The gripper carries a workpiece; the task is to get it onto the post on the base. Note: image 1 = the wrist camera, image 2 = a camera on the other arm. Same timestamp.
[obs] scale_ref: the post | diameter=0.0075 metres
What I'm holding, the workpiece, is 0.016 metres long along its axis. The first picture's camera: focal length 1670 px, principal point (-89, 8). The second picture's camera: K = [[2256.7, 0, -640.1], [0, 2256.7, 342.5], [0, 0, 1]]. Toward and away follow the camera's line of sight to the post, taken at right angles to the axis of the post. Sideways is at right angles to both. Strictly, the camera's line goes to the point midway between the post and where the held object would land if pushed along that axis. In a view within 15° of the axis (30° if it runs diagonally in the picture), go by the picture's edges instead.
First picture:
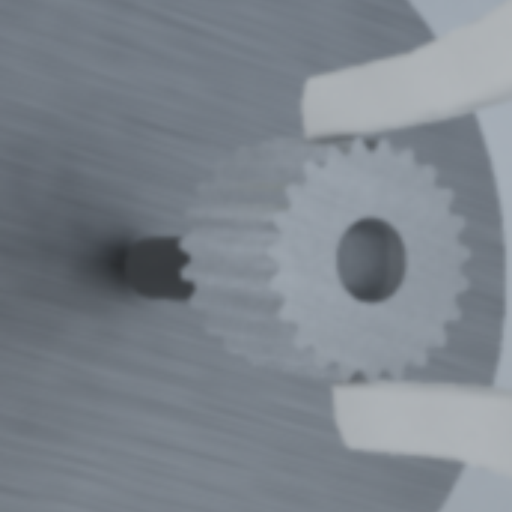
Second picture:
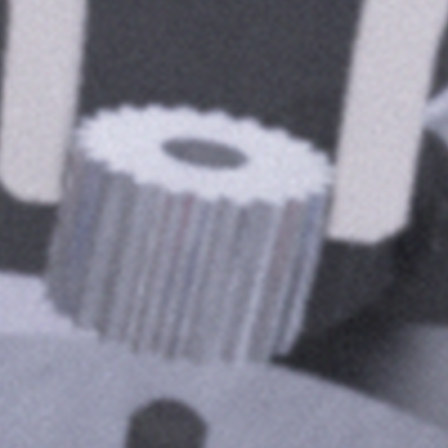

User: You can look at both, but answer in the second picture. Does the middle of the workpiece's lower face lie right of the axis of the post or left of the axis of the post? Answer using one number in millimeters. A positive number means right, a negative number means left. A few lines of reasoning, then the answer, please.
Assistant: Leading end at (167, 309), post at (170, 408)
Gap along the axis ≈ 10.4 mm
Pushed straight on, it lands at (151, 400)
Its miss has a component of 19.8 px left
Scale that way ≈ 10.76 px/mm
Offset = 19.8 / 10.76 = 1.8 mm
So: -1.8
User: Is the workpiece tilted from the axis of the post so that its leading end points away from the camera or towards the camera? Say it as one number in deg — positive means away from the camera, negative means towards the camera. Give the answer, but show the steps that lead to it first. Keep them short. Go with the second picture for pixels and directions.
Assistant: Leading end at (167, 309)
10 mm back along its center line: (189, 215)
If it were straight, that would be at (182, 218)
The difference has a component of 4.6 px away from the camera
At about 4.79 px/mm, that's 4.6 / 4.79 = 1.0 mm
Its tail end leans asin(1.0 / 10) = 6° that way, so its leading end points towards the camera
So: -6
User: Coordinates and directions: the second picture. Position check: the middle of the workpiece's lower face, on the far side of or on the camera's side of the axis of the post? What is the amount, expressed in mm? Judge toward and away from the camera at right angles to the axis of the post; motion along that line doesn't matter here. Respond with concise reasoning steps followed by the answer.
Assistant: The second picture: leading end at (167, 309), post at (170, 408)
The first picture: leading end at (276, 252), post at (226, 269)
Let g be the gap along the axis, d the offset away from the second picture's camera, and s the offset to the right in the second picture
s ≈ -1.8 mm
In the second picture it looks 9.4 mm out along the axis: 0.85 g + 0.52 d = 9.4
In the first picture it looks 5.2 mm out along the axis: 0.44 g + 0.89 d + 0.13 s = 5.2
Solving: g = 10.5 mm, d = 0.9 mm
So: 0.9 mm to the far side
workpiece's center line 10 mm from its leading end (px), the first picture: (332, 257)
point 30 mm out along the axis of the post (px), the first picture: (368, 273)
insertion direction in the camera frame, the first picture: [-0.26, 0.14, 0.95]
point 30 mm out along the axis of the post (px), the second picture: (218, 132)
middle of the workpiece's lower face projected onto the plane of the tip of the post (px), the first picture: (232, 252)
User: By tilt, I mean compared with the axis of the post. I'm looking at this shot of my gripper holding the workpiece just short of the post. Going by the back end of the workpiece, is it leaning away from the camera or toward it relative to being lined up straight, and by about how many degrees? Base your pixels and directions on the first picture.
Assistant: Away from the camera, 6°
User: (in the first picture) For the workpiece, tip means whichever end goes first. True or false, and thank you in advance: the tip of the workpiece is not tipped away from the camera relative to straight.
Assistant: True
